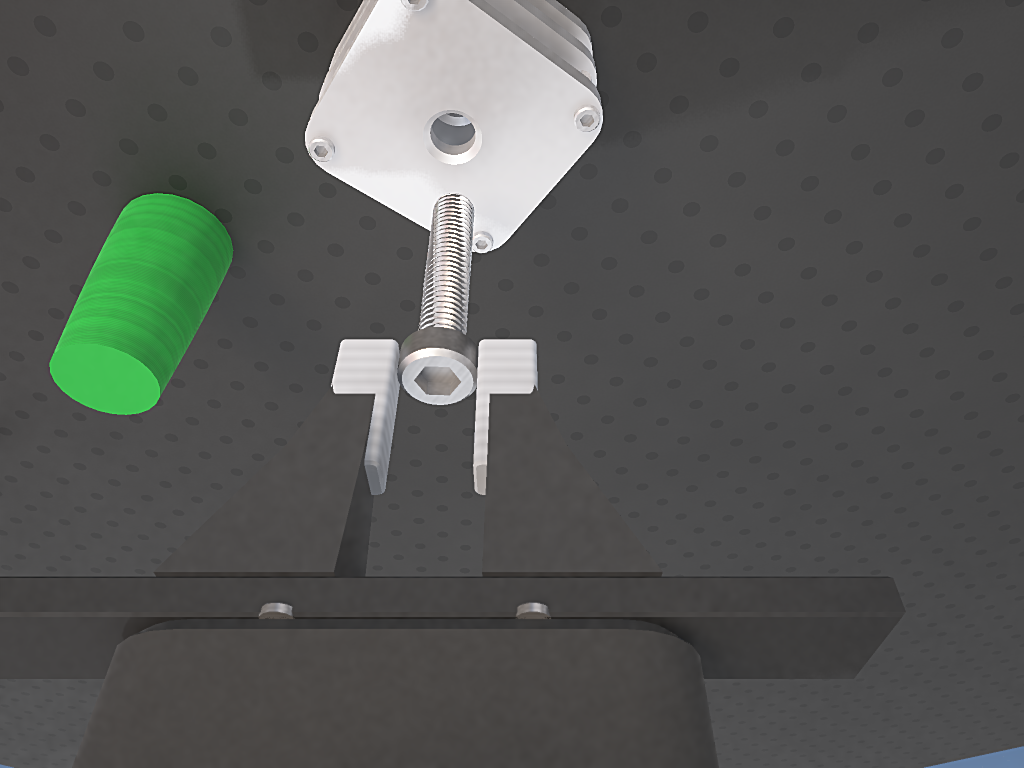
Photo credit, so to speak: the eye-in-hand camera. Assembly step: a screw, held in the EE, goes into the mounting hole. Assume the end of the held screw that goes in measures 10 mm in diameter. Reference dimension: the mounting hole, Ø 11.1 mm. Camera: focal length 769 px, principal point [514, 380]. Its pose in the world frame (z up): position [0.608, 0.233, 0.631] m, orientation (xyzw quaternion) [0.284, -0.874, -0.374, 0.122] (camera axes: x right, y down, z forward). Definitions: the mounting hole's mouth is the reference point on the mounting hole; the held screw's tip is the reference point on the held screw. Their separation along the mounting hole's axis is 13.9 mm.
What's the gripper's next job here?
Shift the screw 2.1 mm left and 10.9 mm closer to the camera. Then push it straight in.
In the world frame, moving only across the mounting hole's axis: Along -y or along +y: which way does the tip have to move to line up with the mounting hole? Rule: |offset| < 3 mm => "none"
-y
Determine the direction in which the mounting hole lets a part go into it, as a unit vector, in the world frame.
[0.00, 0.00, -1.00]
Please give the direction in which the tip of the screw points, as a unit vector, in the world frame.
[0.00, 0.00, -1.00]
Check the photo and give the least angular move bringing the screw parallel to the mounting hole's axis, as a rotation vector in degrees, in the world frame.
[0, 0, 0]
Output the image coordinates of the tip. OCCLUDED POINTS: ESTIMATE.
[454, 209]
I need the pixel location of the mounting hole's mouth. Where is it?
[452, 137]
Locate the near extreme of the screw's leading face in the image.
[455, 192]
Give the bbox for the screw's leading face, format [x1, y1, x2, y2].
[434, 192, 473, 226]
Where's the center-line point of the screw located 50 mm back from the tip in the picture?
[440, 355]
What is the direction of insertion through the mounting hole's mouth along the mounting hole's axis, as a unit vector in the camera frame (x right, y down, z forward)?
[0.00, -0.72, 0.69]
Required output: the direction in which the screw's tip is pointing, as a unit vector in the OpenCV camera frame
[0.00, -0.72, 0.69]
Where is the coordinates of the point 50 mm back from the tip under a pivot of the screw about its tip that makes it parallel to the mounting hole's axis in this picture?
[440, 355]
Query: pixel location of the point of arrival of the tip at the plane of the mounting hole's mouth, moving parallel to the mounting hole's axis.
[457, 178]
